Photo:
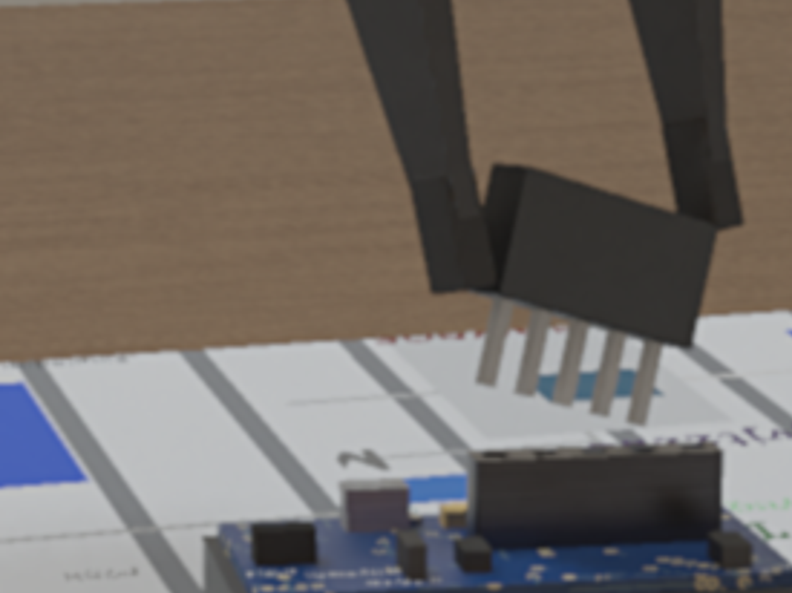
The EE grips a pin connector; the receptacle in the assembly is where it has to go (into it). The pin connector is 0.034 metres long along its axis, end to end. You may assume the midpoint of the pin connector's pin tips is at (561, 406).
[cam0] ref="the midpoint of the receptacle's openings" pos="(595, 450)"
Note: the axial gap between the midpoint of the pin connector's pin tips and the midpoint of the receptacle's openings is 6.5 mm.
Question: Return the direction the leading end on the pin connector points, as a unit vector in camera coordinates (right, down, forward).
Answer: [-0.21, 0.98, 0.03]

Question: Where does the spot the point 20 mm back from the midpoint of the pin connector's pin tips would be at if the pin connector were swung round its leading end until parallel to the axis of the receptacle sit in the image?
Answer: (562, 280)

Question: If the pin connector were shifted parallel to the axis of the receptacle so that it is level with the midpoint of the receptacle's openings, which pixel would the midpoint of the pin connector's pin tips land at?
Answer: (561, 446)

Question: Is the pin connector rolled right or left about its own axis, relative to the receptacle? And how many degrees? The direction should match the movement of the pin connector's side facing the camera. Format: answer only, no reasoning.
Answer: 26.9° right

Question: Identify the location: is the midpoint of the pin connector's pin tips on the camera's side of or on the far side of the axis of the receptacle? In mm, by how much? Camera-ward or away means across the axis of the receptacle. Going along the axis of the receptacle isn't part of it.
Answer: Can't tell exactly from this view: probably between 2.0 mm to the camera's side and 8.0 mm to the far side. A closer look or another angle would help.

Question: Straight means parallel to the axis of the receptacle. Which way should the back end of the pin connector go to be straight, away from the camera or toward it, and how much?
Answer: Toward the camera, 14.0 degrees.

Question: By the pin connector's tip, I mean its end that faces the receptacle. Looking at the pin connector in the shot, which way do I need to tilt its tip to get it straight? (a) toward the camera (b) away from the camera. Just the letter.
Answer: b

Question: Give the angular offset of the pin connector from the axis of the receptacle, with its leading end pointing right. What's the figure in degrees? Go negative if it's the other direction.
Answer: -12.0

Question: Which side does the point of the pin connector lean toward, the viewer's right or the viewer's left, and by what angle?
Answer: The viewer's left, 12.0°

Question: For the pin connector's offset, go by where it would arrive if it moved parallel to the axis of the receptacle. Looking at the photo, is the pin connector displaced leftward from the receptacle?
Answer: Yes

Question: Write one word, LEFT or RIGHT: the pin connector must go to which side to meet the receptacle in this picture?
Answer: RIGHT
